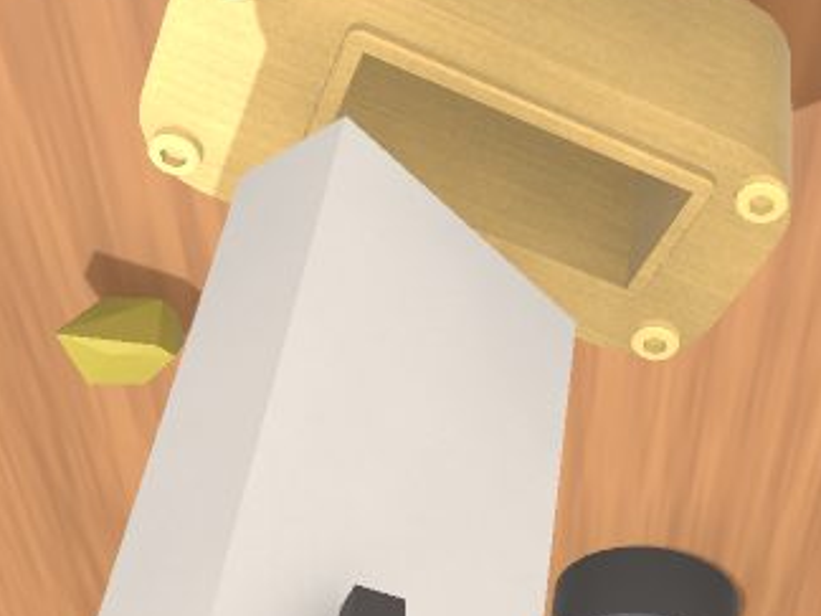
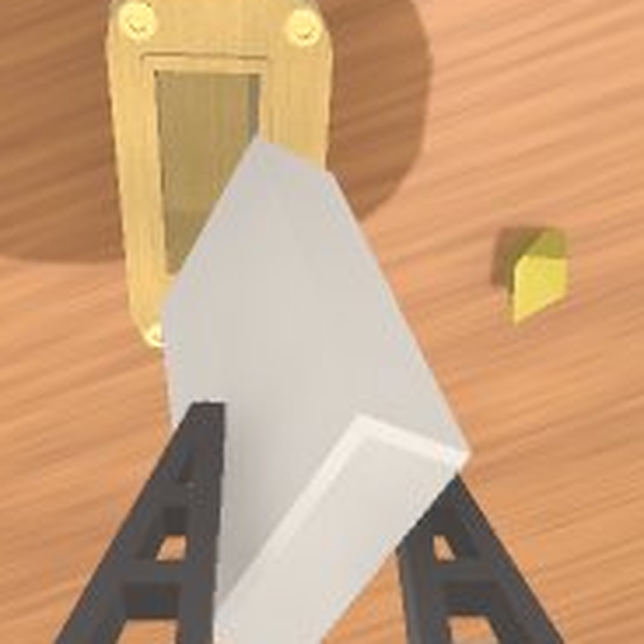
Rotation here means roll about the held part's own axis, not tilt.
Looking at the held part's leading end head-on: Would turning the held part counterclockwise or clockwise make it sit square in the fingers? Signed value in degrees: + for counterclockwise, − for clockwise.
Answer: -28
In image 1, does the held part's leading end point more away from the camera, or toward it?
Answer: away
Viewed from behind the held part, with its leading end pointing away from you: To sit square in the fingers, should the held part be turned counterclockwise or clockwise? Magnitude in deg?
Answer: 28° counterclockwise
